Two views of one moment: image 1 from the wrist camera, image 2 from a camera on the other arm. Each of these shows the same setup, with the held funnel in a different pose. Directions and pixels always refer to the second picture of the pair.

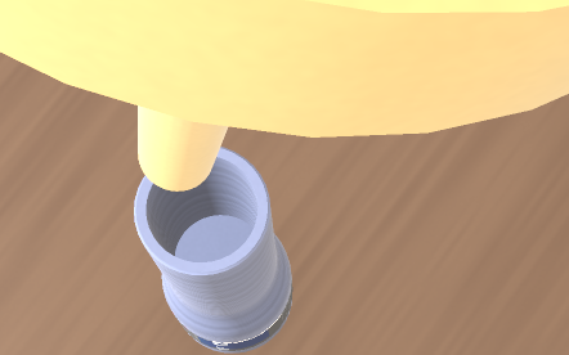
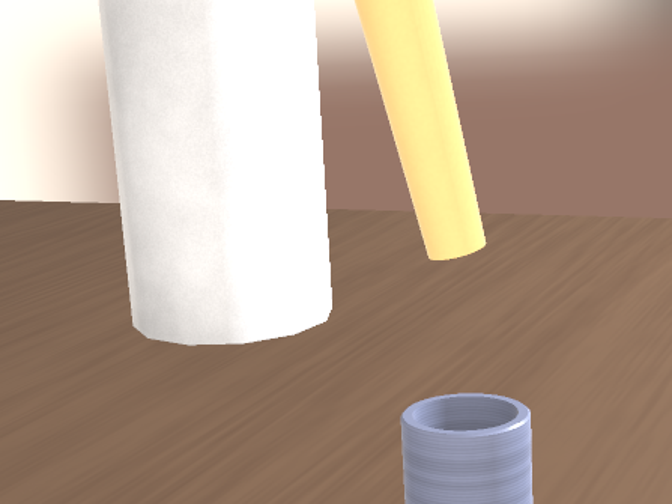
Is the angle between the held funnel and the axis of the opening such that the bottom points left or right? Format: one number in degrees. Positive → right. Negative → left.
12

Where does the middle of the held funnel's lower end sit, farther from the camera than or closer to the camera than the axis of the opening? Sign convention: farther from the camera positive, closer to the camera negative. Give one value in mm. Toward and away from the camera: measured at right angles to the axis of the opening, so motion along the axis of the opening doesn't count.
2

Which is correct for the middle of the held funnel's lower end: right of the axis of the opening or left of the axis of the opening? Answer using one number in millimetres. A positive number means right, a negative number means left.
0
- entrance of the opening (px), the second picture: (465, 412)
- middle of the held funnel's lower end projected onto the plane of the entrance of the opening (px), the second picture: (463, 409)

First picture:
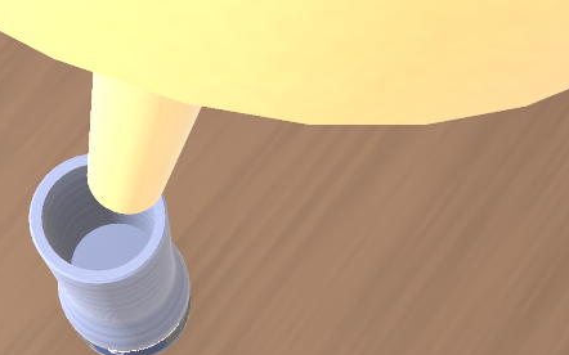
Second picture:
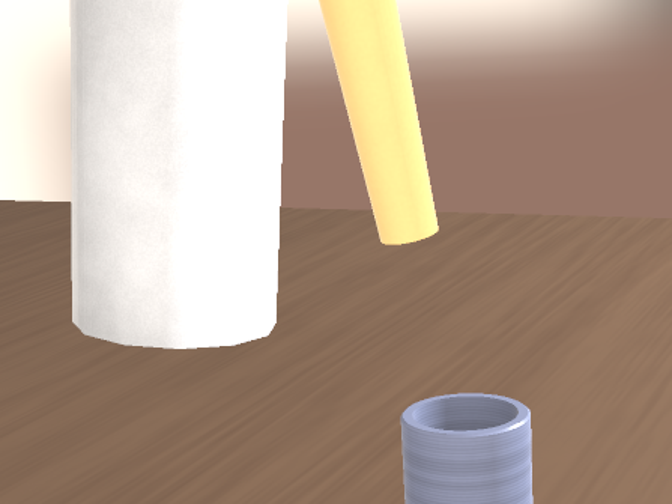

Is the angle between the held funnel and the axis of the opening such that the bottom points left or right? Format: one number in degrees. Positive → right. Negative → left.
9

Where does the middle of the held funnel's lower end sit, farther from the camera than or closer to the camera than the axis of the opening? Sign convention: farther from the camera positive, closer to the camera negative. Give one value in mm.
3

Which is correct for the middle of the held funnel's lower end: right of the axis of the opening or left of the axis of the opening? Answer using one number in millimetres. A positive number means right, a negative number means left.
-8
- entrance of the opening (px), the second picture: (465, 412)
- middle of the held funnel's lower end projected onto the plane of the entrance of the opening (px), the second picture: (417, 409)

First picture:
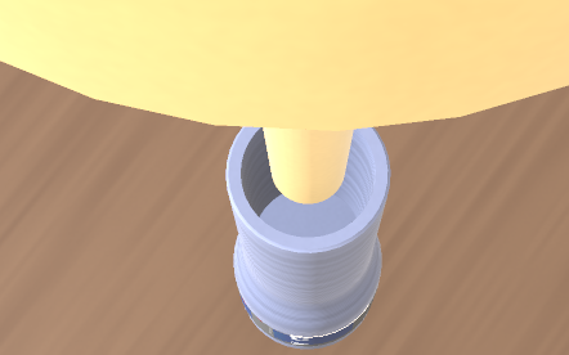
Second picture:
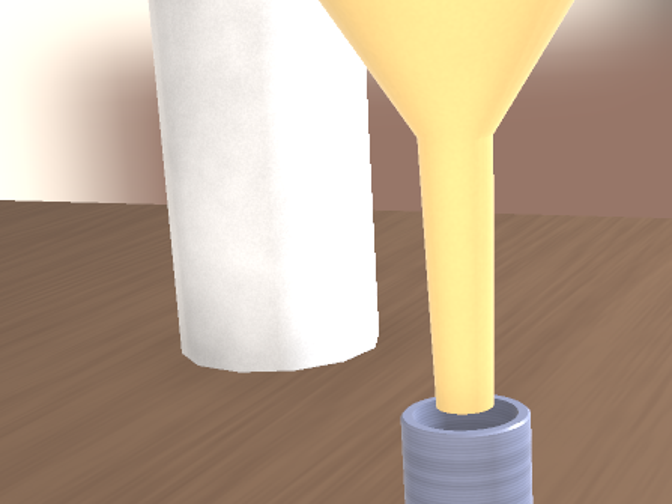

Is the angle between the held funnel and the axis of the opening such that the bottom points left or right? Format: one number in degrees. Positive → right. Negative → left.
0

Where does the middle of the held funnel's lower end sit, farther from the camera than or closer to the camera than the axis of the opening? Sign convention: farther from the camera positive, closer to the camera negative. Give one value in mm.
0

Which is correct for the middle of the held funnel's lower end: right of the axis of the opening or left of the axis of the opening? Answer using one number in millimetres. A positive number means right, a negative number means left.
0
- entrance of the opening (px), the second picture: (465, 412)
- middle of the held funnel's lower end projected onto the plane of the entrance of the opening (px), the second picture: (465, 412)

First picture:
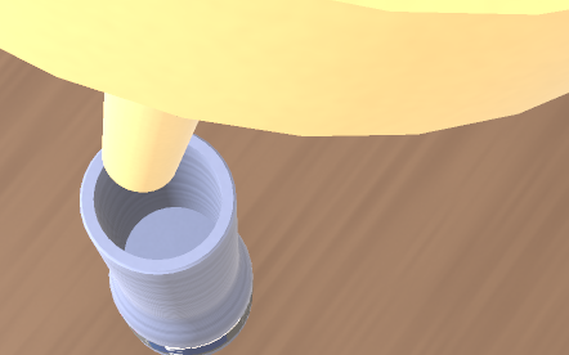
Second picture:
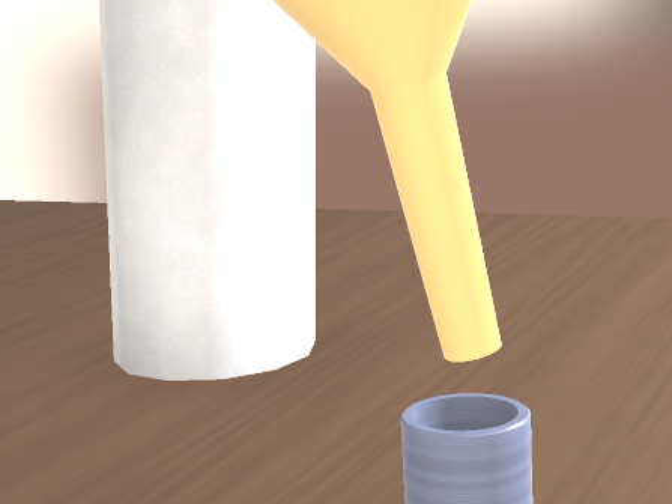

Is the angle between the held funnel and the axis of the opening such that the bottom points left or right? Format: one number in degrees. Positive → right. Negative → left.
11

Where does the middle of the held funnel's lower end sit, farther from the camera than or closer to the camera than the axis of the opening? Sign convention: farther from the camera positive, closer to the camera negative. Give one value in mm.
-1

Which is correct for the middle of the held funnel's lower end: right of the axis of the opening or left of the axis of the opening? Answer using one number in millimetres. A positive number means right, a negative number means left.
2
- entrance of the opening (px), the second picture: (465, 412)
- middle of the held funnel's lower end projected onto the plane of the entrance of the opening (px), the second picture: (474, 415)

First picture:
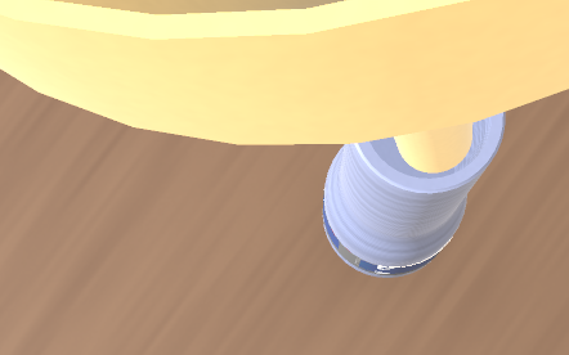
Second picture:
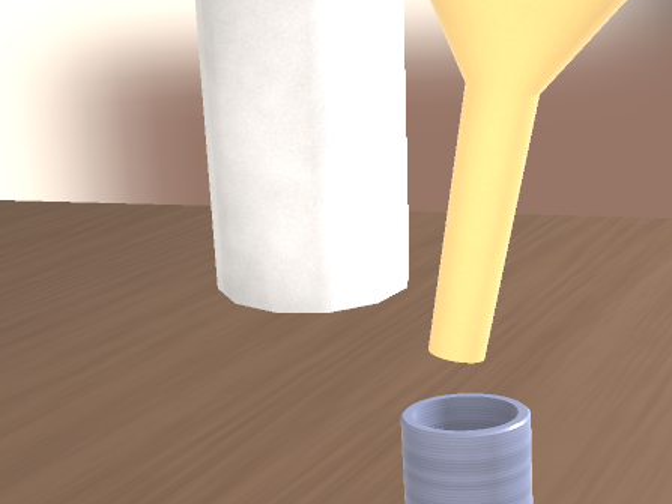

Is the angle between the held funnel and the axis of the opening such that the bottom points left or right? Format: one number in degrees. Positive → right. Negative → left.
-12

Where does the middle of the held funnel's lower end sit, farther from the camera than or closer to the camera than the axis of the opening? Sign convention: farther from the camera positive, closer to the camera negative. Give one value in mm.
6

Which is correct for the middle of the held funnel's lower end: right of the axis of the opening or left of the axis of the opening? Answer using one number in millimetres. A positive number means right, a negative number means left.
-1
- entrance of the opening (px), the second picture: (465, 412)
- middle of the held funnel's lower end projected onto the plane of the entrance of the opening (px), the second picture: (458, 402)

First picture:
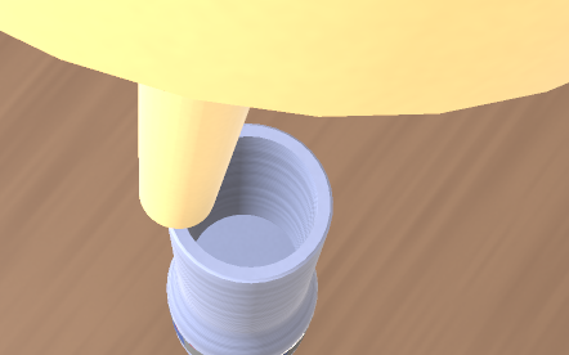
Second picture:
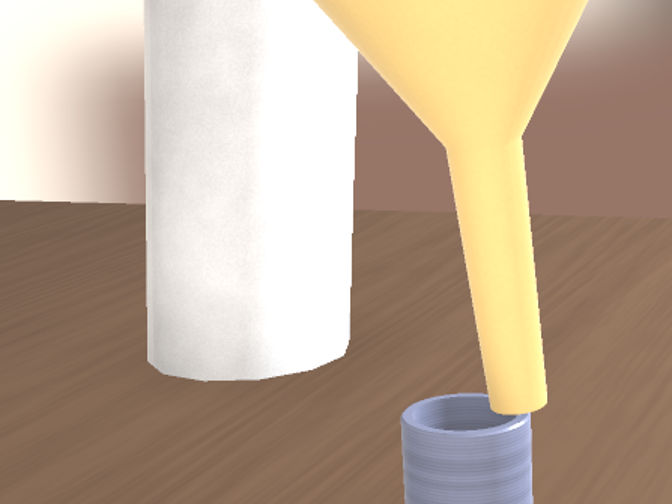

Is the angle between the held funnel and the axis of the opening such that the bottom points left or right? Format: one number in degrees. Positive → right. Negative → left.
6

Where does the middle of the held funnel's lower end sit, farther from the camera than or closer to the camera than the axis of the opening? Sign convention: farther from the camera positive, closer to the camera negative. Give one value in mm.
2

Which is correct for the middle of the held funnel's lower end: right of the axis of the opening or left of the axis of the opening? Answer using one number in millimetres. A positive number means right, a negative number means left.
9
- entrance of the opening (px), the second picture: (465, 412)
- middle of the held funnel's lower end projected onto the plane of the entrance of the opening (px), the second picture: (519, 407)
